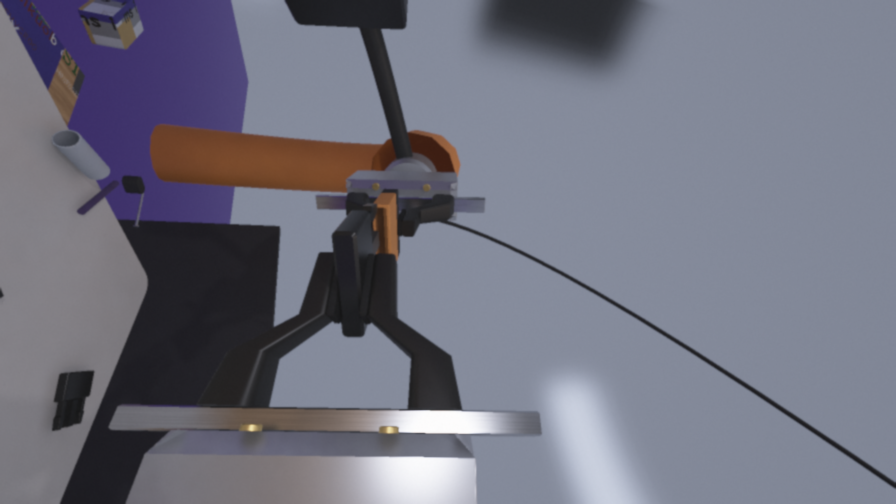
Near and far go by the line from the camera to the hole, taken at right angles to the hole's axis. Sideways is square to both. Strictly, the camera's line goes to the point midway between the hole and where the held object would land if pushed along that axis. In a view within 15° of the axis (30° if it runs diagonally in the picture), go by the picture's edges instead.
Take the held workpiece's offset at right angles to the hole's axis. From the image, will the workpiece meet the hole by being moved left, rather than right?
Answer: No
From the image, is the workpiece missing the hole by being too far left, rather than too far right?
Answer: Yes
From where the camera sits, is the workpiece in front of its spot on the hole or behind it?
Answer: in front
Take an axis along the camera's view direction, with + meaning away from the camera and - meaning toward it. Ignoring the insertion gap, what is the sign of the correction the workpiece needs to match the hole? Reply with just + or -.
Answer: +
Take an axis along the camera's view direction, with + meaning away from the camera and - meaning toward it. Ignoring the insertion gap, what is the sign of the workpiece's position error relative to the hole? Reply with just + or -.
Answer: -
